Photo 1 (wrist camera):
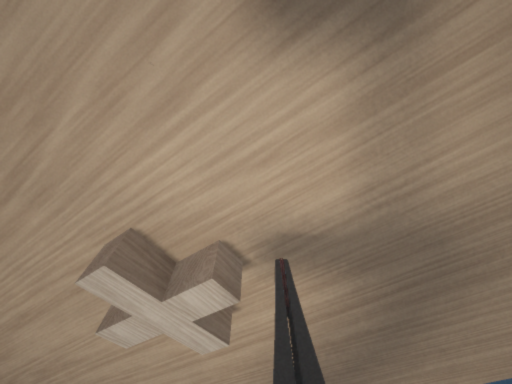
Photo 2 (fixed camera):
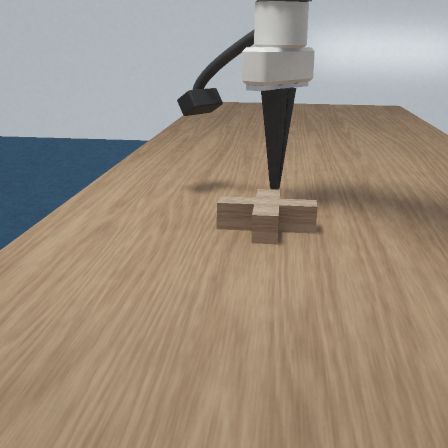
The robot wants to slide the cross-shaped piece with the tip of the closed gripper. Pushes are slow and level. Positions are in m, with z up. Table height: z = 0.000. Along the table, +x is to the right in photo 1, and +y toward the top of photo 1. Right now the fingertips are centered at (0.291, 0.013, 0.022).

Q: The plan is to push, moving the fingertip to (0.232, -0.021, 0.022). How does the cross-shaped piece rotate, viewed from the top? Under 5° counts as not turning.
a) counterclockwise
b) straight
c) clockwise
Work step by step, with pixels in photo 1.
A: The push goes from (280, 263) to (187, 298).
In photo 1, it goes mostly left.
The center of mass is at (170, 297). Projected to the push's height, it's at (166, 306).
The push's line passes through the center of mass.
Pushing left, through the center of mass, slides it with almost no turn.
Answer: b

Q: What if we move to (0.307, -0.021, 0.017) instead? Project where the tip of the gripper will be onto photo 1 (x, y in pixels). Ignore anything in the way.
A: (301, 292)

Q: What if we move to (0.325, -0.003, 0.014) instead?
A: (330, 270)
